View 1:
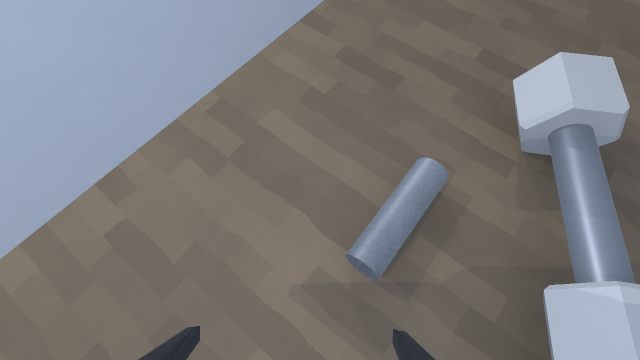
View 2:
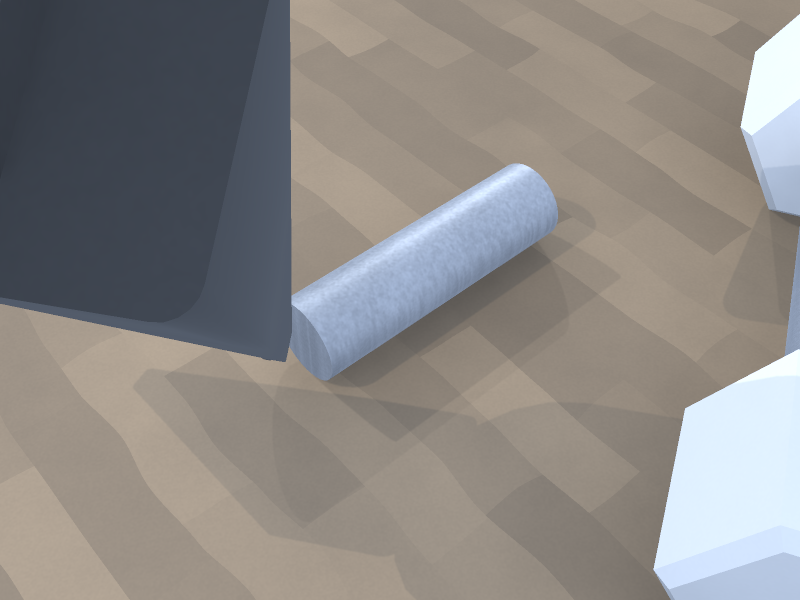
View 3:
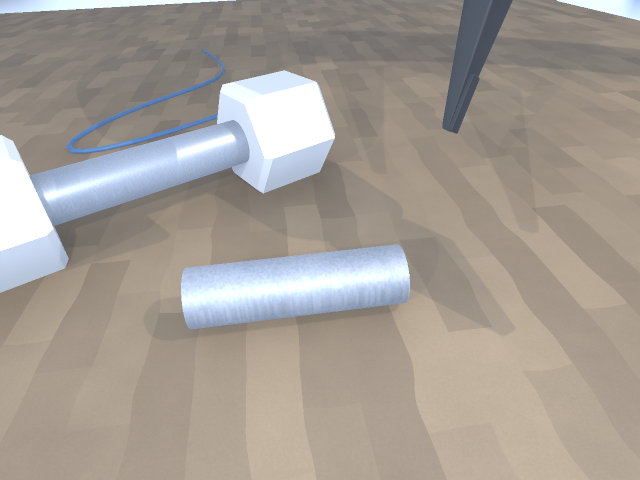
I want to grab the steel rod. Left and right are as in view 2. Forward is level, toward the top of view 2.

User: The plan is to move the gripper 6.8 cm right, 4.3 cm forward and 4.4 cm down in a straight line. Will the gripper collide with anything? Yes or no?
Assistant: No
